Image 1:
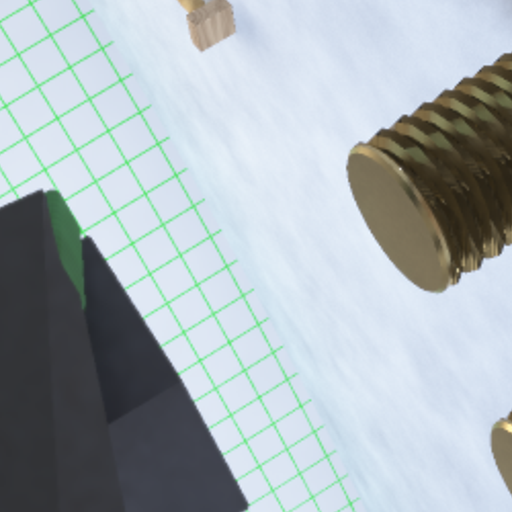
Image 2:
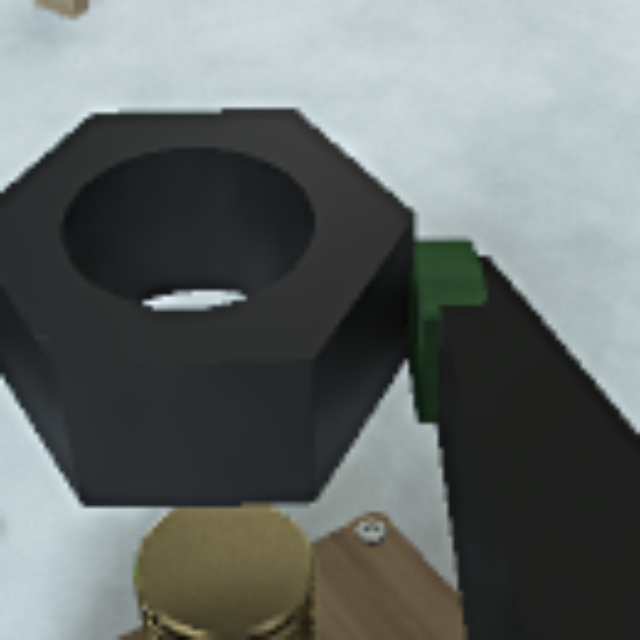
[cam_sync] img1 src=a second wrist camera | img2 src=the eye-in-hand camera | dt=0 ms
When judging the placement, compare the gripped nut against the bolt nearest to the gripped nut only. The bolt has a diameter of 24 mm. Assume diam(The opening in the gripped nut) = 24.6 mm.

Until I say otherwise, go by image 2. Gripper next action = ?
It's lined up and straight, so guide it straight on.
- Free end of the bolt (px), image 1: x=392, y=223
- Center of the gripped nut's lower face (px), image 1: x=164, y=366
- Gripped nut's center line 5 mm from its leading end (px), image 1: x=131, y=386
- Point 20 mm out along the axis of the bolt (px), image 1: x=272, y=299
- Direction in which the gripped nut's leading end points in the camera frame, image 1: [0.86, -0.51, -0.06]
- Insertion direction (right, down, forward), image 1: [0.85, -0.52, -0.06]
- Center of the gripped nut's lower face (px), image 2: x=200, y=367
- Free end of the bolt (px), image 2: x=223, y=562
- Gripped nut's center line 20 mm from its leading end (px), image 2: x=188, y=224
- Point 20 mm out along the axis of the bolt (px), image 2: x=212, y=465
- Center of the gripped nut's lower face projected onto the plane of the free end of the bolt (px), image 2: x=223, y=562
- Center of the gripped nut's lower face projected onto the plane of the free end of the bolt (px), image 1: x=393, y=223
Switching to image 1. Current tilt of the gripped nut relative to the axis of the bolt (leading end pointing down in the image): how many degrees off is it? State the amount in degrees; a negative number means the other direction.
+1
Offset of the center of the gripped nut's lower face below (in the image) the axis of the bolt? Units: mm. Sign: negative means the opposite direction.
0
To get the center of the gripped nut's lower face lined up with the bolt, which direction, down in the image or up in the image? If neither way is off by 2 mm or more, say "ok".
ok
